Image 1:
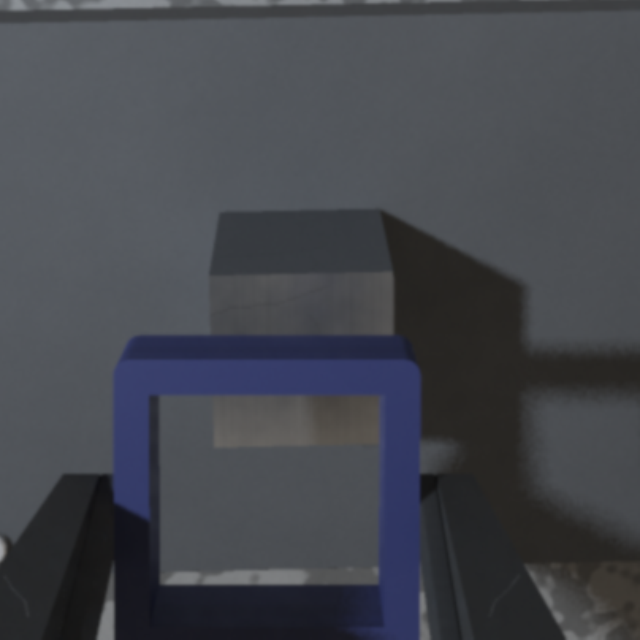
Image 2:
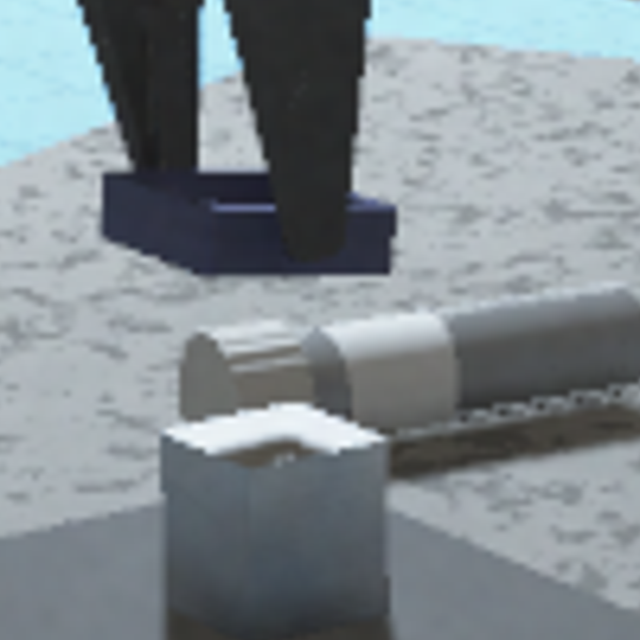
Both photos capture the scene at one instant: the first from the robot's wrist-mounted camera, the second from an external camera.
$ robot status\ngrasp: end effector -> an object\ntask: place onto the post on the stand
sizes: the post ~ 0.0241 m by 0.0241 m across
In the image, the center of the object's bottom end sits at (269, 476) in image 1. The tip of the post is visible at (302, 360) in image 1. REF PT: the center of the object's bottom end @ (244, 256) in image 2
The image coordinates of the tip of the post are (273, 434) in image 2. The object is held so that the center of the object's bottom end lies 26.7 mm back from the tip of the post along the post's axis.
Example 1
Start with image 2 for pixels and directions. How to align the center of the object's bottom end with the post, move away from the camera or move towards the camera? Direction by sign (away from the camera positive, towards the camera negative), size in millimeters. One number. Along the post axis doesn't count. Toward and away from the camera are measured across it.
-2

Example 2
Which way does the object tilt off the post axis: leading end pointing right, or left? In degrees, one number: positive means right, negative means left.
-6

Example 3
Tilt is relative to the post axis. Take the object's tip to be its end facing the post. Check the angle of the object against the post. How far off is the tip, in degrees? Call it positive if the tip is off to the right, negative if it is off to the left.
-6°

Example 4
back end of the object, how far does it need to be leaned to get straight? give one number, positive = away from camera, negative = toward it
-5°

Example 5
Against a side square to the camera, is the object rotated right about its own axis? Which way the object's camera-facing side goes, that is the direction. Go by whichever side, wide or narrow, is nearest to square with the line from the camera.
Yes
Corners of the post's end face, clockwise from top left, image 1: (208, 275), (393, 271), (394, 443), (214, 447)
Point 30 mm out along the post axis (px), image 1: (305, 474)
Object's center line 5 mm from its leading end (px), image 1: (268, 493)
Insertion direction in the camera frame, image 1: [-0.01, -0.17, 0.98]
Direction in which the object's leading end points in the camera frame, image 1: [0.00, -0.04, 1.00]
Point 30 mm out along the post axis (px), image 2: (269, 237)
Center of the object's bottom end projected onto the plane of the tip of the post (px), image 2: (247, 430)
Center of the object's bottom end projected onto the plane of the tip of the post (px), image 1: (272, 374)

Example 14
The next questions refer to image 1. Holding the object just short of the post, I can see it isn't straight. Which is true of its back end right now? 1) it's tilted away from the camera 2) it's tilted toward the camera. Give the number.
2

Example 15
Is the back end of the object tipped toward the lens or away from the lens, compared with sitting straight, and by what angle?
Toward the lens, 8°

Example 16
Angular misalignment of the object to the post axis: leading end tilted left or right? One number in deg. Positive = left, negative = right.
-1
